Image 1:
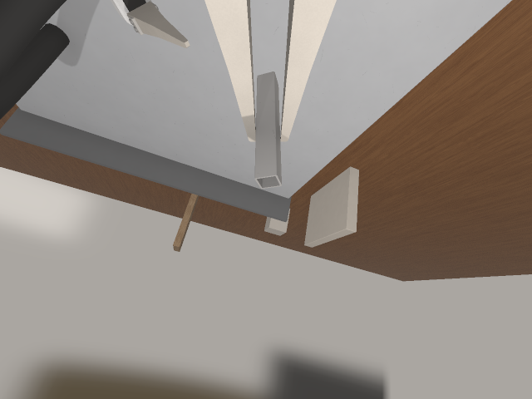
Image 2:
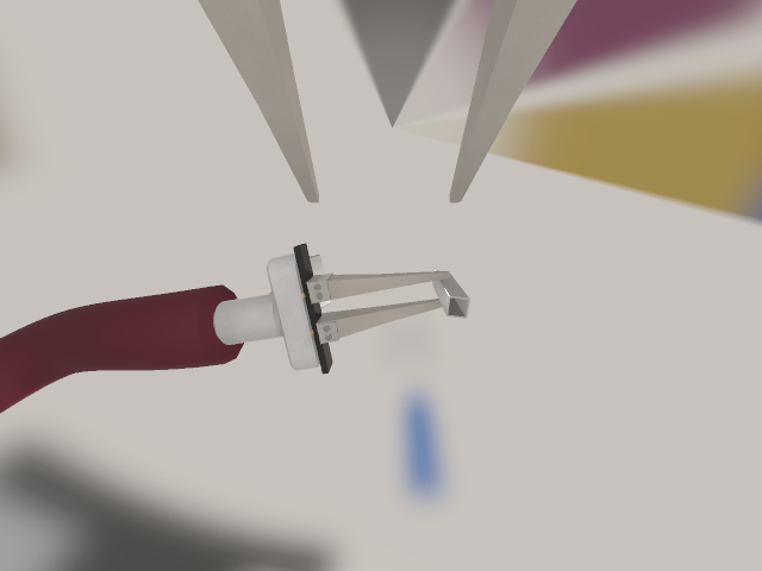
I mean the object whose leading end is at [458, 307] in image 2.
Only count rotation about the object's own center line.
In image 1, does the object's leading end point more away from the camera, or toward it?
away
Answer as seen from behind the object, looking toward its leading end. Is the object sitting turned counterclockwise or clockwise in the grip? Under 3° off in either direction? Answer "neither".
counterclockwise
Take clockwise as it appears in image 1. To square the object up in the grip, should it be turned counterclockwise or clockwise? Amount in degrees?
16° clockwise
